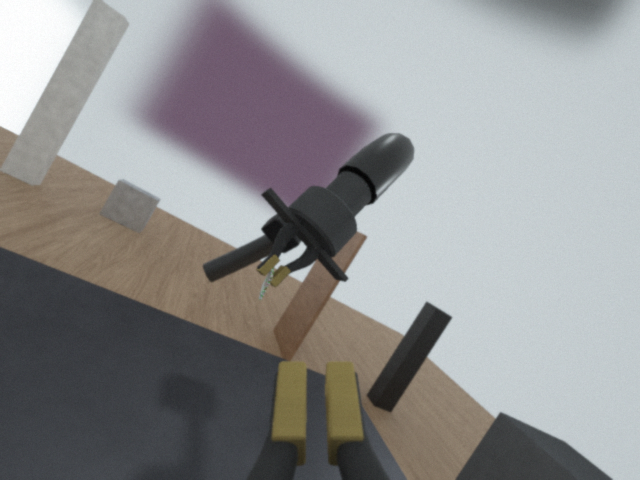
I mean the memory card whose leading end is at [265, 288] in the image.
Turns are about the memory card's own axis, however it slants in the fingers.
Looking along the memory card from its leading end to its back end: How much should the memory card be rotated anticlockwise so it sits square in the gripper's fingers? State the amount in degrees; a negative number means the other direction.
-23

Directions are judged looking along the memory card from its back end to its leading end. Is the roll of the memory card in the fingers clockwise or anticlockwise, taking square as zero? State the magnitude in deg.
clockwise, 23°

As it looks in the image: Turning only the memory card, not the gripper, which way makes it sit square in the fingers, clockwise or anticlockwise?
clockwise

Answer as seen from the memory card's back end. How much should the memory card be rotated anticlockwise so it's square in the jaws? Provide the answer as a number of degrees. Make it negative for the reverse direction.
23
